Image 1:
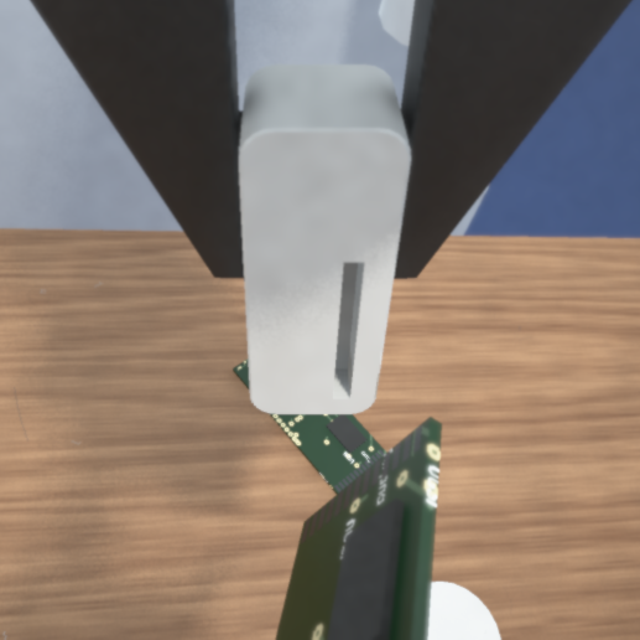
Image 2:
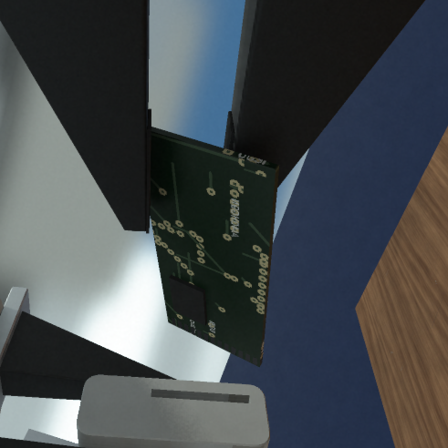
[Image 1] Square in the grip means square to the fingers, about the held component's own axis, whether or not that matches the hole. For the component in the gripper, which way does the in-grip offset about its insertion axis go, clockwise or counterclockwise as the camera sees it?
clockwise
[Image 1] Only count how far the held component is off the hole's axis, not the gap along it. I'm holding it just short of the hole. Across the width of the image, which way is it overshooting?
To the right.
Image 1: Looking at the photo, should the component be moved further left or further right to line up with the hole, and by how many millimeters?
Further left, 0.8 mm
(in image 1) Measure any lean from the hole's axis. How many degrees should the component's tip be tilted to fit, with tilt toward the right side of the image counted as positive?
-12°
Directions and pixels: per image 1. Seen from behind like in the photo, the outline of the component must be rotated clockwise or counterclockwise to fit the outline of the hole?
counterclockwise
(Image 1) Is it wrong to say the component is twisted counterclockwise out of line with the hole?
Yes
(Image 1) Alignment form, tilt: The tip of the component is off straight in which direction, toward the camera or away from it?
The tip is off straight by 9° away from the camera.
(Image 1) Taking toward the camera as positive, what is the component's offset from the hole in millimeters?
-1.9 mm
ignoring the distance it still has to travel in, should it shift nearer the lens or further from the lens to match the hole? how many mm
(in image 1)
nearer the lens, 1.9 mm
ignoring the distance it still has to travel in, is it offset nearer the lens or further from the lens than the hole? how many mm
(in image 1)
further from the lens, 1.9 mm
